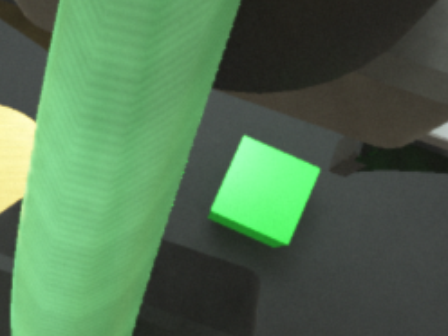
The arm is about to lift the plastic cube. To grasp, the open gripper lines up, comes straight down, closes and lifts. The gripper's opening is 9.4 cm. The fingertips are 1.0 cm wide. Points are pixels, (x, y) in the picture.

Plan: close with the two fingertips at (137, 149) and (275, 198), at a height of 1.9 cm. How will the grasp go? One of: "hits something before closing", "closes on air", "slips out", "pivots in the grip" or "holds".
hits something before closing
